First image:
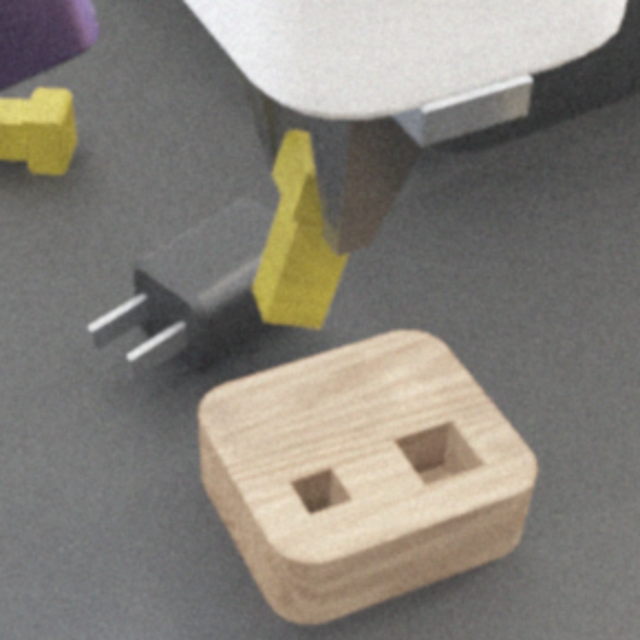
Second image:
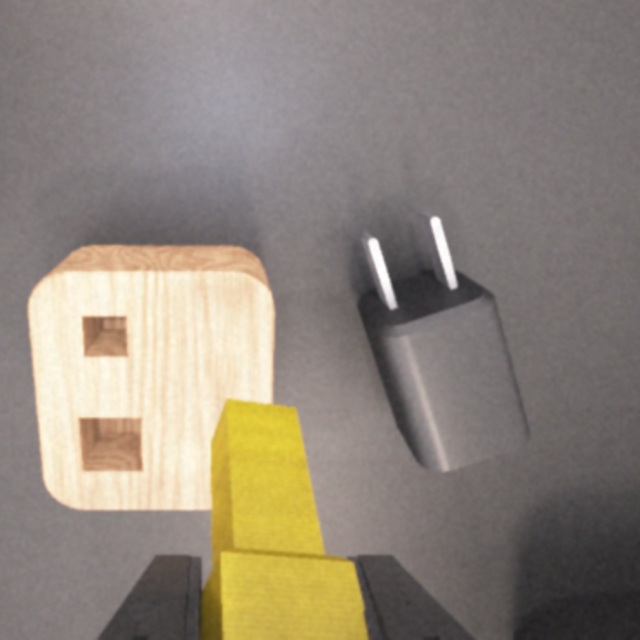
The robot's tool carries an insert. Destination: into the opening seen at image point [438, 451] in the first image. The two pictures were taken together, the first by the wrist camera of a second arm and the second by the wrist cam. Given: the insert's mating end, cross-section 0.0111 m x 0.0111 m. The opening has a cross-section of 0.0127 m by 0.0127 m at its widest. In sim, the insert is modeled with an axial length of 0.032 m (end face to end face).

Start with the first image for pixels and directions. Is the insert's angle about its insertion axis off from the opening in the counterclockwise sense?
No.

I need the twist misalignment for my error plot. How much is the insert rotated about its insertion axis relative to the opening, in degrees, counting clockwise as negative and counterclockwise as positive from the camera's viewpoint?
-13°

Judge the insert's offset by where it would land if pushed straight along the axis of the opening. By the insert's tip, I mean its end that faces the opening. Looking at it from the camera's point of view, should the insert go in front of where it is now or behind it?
front

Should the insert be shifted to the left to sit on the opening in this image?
No

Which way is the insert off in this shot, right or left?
It's off to the left.

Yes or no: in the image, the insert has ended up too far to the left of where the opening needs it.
Yes

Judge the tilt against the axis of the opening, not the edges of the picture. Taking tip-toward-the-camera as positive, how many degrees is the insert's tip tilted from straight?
12 degrees

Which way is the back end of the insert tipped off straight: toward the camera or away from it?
The back end is tipped away from the camera.

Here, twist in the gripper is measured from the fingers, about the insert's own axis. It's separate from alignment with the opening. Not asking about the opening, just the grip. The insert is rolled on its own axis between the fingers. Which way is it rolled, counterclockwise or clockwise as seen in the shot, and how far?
Clockwise, 14°

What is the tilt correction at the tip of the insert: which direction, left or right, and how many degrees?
Right, 15°
